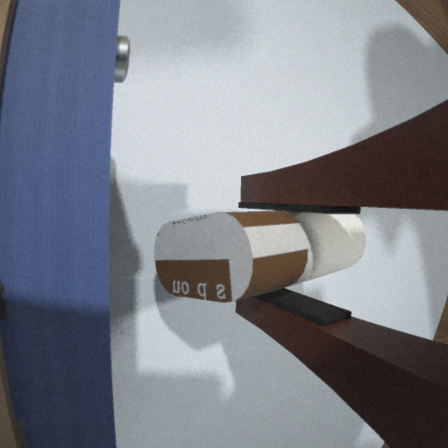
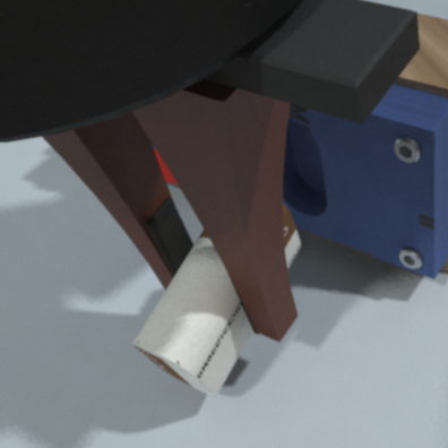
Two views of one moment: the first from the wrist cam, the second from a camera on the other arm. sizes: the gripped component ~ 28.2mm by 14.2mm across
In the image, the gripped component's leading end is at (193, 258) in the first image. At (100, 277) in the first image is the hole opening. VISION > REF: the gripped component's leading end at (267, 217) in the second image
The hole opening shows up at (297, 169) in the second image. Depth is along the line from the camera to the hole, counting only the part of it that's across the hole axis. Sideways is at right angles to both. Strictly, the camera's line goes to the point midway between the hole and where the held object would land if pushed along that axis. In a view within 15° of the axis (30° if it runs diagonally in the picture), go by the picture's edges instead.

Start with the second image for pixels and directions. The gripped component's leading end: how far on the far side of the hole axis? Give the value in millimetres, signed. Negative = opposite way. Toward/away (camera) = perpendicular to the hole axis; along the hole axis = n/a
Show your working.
The second image: leading end at (267, 217), hole at (297, 169)
The first image: leading end at (193, 258), hole at (100, 277)
Let g be the gap along the axis, d the offset away from the second image's camera, and s the offset to the right in the second image
s ≈ 2.4 mm
In the second image it looks 11.9 mm out along the axis: 0.8 g + 0.6 d - 0.01 s = 11.9
In the first image it looks 16.0 mm out along the axis: 1.0 g - 0.04 d - 0.02 s = 16.0
Solving: g = 16.0 mm, d = -1.4 mm
=> -1.4

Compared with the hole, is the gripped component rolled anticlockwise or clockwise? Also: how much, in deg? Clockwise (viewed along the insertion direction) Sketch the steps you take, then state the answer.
Across its leading end, its midline runs from (239, 204) to (296, 229)
Matched to the hole, that would run from (241, 207) to (295, 226)
So it's rolled about 10° clockwise
=> Clockwise, 10 degrees

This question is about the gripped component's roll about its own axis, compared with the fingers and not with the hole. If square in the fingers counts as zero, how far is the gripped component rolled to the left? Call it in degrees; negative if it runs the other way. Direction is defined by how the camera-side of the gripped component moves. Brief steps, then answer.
Across its leading end, its midline runs from (239, 204) to (296, 229)
Square in the fingers, that would run from (241, 207) to (295, 226)
So it's rolled about 10° to the right
=> -10

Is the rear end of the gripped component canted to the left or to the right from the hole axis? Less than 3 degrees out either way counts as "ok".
Right

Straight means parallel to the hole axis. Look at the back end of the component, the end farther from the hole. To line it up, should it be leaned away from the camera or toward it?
Toward it

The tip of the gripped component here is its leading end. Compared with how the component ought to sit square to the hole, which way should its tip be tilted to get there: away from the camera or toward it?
Away from the camera
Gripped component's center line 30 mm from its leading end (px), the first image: (298, 244)
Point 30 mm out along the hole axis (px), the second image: (217, 254)
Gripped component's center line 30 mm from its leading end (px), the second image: (195, 338)
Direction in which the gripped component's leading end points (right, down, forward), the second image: [0.44, -0.83, 0.35]
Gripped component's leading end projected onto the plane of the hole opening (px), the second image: (307, 173)
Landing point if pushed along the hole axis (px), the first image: (99, 260)
